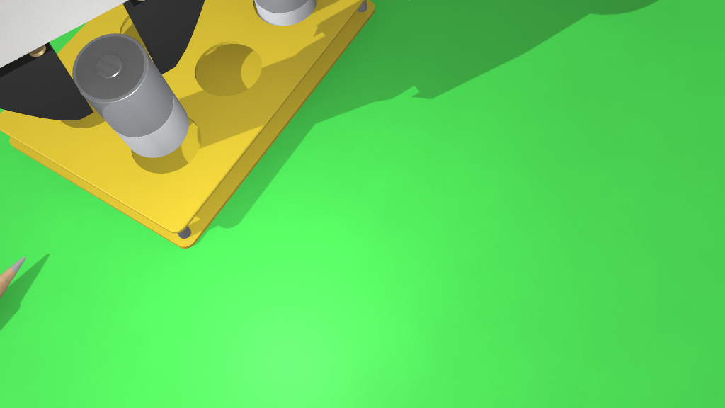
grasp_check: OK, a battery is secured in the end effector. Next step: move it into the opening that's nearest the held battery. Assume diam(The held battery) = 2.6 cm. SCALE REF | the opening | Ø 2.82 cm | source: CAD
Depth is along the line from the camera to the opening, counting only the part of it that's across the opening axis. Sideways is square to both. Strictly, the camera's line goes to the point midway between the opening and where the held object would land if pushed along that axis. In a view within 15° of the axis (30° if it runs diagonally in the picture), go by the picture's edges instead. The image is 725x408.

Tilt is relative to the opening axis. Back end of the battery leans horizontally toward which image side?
Left
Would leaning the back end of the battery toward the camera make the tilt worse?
Yes
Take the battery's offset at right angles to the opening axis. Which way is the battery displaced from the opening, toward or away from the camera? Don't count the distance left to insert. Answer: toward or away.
away
